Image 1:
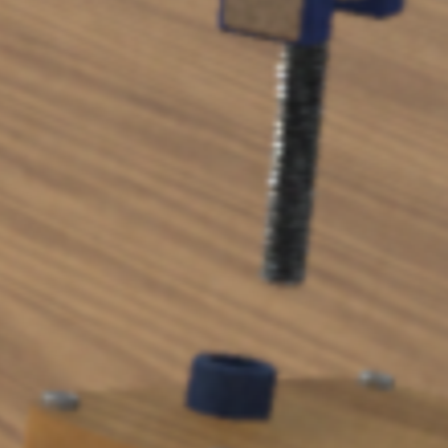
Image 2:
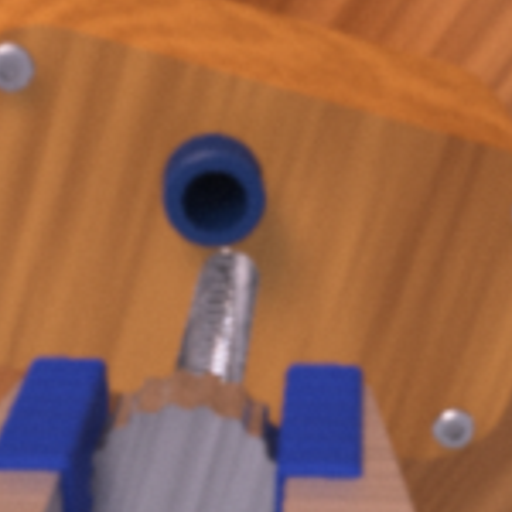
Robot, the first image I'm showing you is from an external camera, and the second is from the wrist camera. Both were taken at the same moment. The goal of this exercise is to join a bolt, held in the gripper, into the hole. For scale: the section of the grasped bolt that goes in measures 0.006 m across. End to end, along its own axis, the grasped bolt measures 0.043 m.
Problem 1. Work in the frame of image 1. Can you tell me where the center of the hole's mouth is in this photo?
(235, 361)
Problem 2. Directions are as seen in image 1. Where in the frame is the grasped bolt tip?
(282, 280)
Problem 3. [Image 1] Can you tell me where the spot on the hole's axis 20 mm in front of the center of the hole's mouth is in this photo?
(262, 203)
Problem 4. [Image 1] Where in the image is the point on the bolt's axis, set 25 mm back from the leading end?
(302, 82)
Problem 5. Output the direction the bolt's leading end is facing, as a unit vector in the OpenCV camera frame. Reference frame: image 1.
[-0.05, 0.94, 0.33]
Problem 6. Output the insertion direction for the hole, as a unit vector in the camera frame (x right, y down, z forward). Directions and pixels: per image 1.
[-0.13, 0.96, 0.24]
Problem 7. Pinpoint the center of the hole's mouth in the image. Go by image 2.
(214, 201)
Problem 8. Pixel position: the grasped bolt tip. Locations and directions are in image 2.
(229, 277)
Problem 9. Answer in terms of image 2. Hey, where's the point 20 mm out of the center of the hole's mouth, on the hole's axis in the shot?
(221, 275)
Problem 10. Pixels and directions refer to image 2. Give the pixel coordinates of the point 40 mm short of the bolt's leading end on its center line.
(188, 472)
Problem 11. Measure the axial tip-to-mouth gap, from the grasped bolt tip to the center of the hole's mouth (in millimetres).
11 mm
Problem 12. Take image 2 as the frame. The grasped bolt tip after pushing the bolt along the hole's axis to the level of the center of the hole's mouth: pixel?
(225, 236)
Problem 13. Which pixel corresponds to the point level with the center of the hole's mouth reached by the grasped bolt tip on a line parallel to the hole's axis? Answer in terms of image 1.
(267, 368)
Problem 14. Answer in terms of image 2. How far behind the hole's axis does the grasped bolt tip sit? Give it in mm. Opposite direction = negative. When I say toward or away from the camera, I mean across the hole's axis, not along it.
4
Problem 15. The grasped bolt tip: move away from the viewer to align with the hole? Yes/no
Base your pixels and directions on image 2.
No
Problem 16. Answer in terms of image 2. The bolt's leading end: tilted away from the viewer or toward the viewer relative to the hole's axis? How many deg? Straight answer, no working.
Away, 2°
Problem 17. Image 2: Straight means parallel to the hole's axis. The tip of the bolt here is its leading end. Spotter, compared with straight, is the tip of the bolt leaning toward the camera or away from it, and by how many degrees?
Away from the camera, 2°
